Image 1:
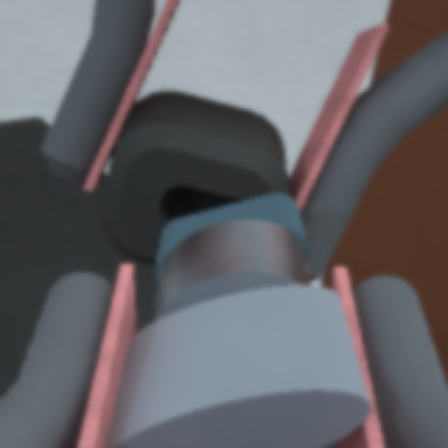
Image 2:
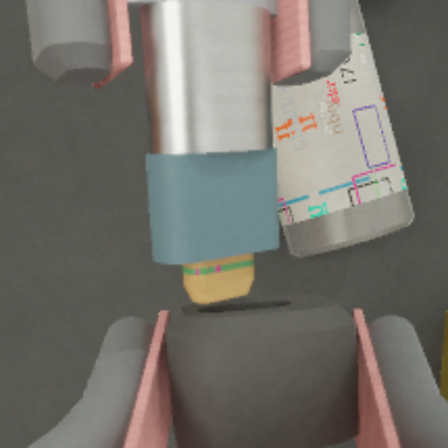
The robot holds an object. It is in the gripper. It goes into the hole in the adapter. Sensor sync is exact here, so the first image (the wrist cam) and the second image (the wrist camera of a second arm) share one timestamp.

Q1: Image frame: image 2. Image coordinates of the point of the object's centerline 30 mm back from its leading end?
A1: [207, 31]

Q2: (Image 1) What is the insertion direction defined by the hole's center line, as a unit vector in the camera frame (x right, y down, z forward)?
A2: [0.02, -0.50, 0.87]

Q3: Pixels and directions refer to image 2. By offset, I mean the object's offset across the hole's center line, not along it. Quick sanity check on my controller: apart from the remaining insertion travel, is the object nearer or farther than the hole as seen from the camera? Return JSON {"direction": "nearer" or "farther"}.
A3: {"direction": "nearer"}

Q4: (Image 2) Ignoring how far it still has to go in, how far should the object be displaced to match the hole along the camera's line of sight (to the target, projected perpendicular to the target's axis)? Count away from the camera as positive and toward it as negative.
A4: +1.4 mm

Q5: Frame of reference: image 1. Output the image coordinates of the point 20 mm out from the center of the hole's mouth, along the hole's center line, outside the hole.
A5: [200, 289]

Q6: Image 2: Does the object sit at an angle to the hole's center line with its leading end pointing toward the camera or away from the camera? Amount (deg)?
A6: Away, 5.7 degrees

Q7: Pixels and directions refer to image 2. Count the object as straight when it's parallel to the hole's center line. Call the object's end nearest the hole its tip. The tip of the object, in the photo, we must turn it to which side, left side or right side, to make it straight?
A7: right

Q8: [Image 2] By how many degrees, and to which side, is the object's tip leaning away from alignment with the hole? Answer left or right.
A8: 1.7 degrees, left

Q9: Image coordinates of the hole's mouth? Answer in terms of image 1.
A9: [206, 213]

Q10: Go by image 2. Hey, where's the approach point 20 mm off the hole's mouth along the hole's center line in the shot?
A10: [232, 140]

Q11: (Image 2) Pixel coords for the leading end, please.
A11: [220, 296]

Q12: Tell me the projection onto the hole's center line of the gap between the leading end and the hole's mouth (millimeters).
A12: 1.6 mm

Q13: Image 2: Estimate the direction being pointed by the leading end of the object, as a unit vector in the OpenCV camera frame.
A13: [0.03, 0.96, 0.27]

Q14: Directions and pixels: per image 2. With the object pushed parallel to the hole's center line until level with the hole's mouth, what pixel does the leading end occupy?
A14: [221, 309]

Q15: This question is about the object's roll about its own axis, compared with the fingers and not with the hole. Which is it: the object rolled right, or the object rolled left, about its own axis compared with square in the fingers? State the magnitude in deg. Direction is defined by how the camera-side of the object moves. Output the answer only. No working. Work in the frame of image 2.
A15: Right, 16.1 degrees

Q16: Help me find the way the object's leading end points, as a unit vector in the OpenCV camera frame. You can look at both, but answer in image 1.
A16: [0.00, -0.40, 0.92]

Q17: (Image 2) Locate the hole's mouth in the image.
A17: [244, 306]

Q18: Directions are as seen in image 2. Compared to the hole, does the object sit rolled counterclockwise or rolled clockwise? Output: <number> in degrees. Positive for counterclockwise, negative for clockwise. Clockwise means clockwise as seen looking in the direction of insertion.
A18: 30.9

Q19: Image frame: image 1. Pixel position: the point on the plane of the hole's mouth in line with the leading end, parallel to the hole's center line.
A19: [231, 212]

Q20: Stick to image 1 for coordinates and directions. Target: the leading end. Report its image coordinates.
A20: [231, 217]

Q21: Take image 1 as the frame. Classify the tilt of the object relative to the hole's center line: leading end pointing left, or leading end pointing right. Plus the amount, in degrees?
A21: Left, 0.4 degrees
